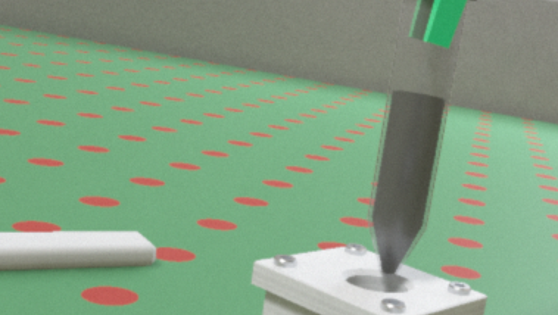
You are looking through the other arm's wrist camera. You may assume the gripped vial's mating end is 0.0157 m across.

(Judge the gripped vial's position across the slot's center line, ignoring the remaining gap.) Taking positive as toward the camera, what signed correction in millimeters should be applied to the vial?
+5.8 mm
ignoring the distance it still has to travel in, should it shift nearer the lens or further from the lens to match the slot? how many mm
nearer the lens, 5.8 mm
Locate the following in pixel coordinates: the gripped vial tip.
[387, 274]
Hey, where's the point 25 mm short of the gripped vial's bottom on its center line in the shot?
[403, 182]
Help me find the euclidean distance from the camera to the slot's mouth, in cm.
22.2 cm
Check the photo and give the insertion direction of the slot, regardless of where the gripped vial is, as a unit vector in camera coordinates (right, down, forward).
[-0.16, 0.95, 0.25]
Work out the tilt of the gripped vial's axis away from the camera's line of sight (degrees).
74 degrees
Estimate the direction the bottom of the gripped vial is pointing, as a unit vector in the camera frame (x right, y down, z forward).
[-0.16, 0.95, 0.25]
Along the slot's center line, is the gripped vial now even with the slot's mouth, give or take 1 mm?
yes
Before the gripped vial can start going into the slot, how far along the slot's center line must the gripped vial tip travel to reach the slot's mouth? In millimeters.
0.1 mm
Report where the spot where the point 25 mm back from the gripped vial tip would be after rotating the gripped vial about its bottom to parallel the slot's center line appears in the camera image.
[403, 182]
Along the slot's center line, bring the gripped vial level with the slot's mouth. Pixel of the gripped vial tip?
[387, 275]
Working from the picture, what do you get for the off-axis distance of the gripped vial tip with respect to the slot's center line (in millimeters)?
6.2 mm
